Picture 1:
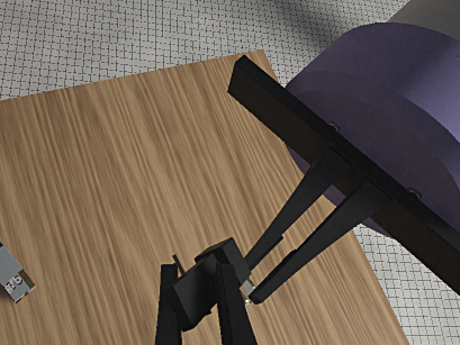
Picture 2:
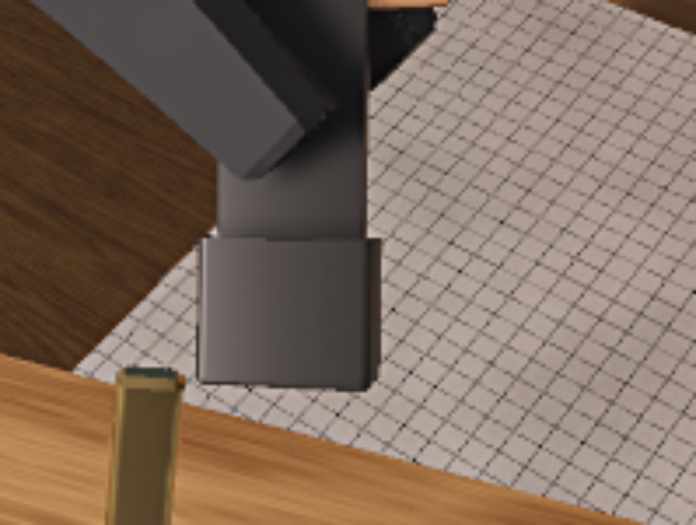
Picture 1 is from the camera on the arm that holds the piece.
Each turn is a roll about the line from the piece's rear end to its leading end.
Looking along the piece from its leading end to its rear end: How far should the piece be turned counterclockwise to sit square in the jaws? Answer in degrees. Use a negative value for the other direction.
+30.0
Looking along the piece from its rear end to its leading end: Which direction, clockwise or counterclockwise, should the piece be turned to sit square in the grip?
clockwise
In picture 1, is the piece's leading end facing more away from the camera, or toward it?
away
